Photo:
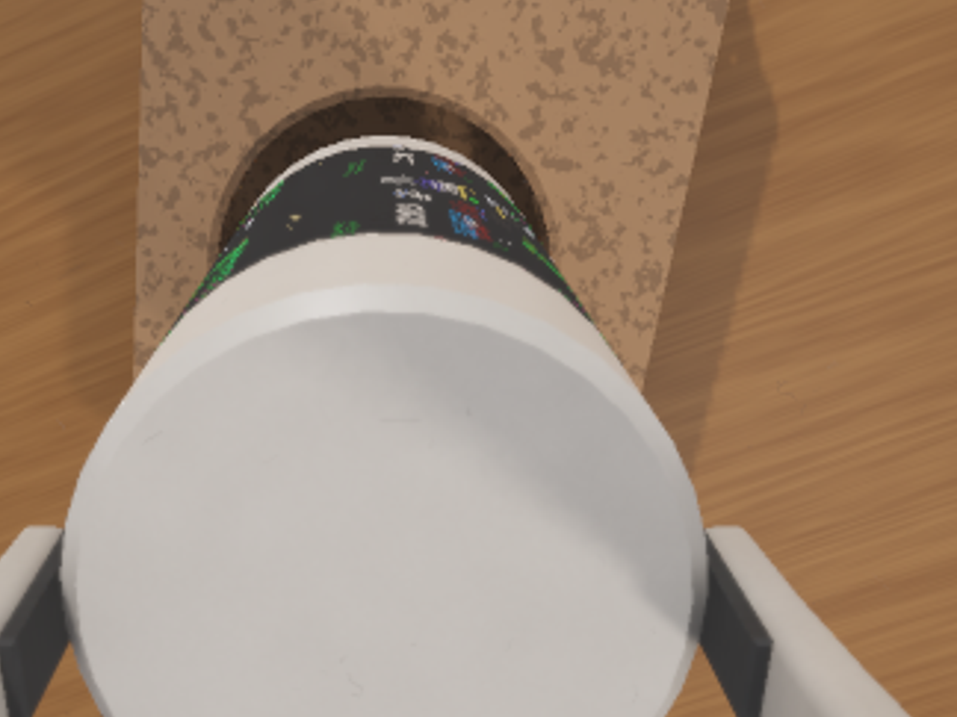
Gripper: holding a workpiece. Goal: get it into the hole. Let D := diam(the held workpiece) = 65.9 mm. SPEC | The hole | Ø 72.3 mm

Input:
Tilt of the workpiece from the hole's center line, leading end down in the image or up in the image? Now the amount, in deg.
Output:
0°
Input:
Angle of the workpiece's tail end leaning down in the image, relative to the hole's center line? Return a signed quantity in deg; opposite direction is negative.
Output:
0
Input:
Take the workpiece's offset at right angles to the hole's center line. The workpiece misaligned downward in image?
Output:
Yes
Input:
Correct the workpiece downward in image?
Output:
No
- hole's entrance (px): (384,278)
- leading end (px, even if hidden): (384,302)
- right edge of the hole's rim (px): (551,278)
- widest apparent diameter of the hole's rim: 341 px
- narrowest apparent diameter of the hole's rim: 334 px
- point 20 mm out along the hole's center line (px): (384,299)
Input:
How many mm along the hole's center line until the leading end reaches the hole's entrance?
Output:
Unclear when looking along the axis: roughly 0 to 19 mm. A look from the side would help.
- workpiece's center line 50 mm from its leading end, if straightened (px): (384,367)
